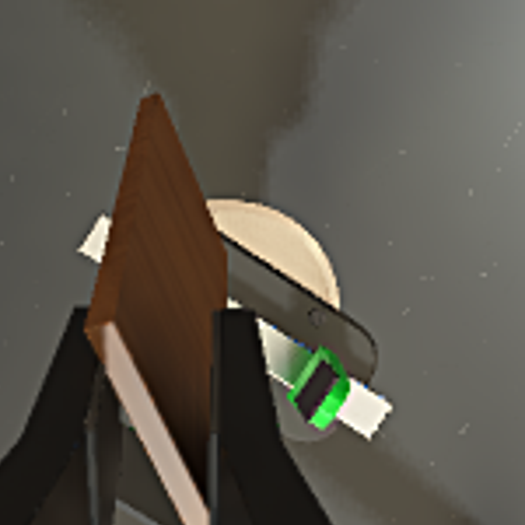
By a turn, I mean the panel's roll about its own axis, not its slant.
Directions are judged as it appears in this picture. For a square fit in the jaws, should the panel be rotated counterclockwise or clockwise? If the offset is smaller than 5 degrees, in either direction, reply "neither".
Clockwise

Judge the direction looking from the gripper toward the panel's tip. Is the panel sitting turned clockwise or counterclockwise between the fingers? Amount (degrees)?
Counterclockwise, 22.3 degrees
